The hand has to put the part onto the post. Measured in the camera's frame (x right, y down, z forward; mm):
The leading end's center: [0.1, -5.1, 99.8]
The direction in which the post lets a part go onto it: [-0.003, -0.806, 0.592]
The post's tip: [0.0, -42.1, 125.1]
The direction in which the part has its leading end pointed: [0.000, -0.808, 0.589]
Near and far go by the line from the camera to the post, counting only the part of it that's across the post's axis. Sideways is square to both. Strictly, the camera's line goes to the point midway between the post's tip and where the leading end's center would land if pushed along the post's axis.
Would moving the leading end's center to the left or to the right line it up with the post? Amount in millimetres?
0.1 mm right
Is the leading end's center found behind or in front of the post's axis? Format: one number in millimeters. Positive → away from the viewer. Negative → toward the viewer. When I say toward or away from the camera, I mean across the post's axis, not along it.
+1.5
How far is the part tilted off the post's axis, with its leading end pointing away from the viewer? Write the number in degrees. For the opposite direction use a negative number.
0
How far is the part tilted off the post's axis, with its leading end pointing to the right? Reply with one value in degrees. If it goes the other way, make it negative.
0
